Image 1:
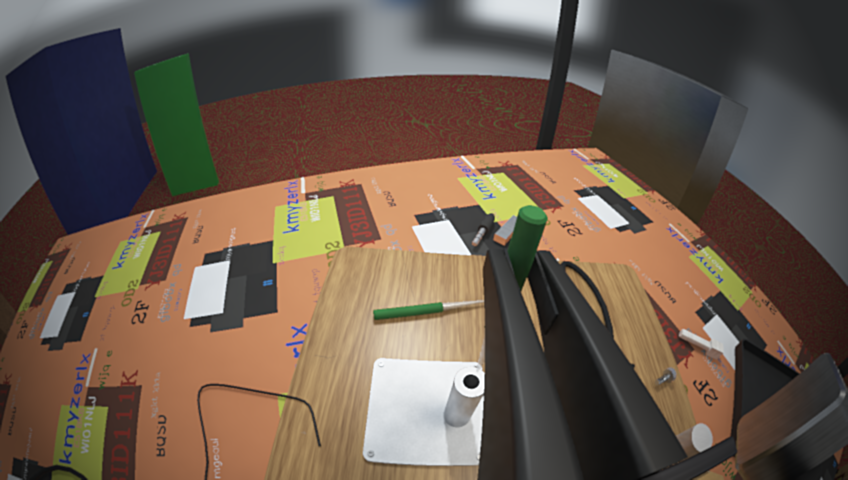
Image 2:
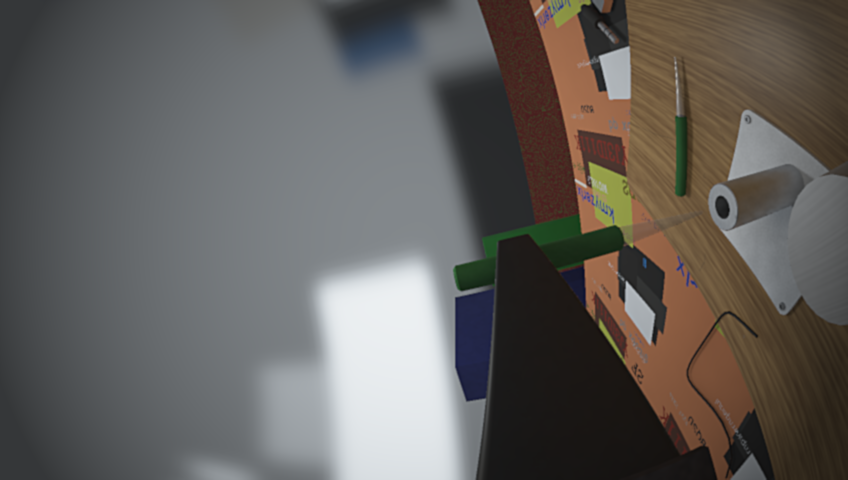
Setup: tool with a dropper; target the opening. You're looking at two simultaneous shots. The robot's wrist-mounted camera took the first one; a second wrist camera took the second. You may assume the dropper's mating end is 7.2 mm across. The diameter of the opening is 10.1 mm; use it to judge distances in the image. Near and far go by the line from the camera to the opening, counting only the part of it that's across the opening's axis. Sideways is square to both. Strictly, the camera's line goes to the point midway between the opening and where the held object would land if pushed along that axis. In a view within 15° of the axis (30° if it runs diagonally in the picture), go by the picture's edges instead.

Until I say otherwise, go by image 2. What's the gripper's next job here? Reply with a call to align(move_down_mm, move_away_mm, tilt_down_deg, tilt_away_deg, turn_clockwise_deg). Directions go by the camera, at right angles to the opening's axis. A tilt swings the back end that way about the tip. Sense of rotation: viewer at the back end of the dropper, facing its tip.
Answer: align(0.7, 0.8, 0, 0, 0)
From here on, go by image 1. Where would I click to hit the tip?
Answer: [477, 371]
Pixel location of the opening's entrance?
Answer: [471, 381]
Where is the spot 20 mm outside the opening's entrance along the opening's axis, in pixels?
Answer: [477, 365]
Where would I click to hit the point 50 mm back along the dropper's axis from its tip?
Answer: [498, 318]
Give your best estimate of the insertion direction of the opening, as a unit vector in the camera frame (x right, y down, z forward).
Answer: [-0.03, 0.76, 0.64]
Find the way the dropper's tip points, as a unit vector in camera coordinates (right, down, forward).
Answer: [-0.03, 0.76, 0.65]
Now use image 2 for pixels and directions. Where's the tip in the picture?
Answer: [701, 212]
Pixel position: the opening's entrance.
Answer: [722, 207]
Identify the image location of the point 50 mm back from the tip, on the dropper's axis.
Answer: [601, 242]
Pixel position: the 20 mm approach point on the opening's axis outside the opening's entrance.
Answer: [690, 217]
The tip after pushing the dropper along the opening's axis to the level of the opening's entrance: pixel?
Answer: [722, 205]
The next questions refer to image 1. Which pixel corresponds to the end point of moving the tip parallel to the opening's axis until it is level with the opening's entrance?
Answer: [473, 381]
